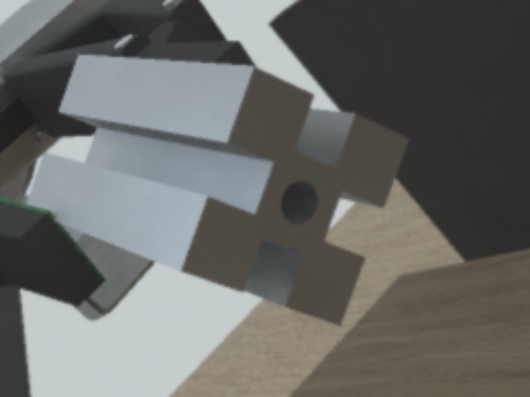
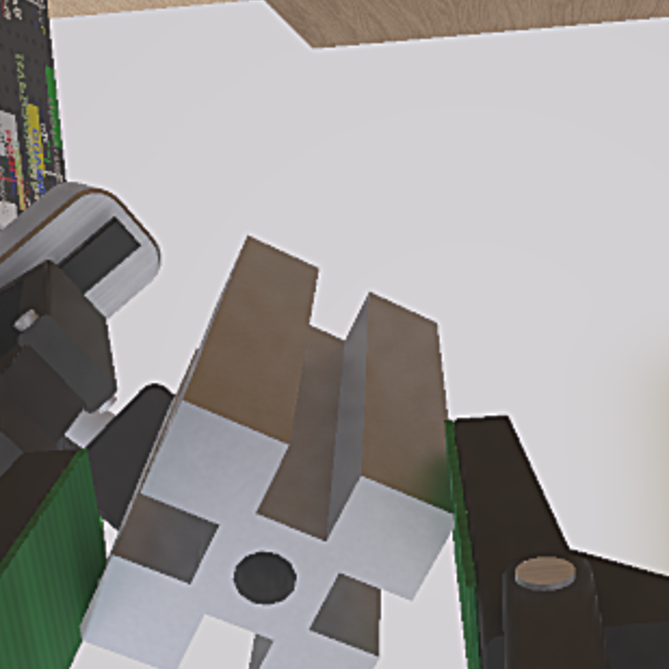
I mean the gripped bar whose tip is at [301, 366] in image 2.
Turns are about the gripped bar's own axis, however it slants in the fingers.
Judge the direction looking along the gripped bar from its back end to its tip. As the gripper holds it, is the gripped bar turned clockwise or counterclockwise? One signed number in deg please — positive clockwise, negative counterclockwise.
+30

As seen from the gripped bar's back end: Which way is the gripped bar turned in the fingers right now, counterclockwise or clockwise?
clockwise

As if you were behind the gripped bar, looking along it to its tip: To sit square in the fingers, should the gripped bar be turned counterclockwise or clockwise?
counterclockwise

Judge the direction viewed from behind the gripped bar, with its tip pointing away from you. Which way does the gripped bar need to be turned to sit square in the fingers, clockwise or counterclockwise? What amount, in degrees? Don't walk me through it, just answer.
counterclockwise, 30°
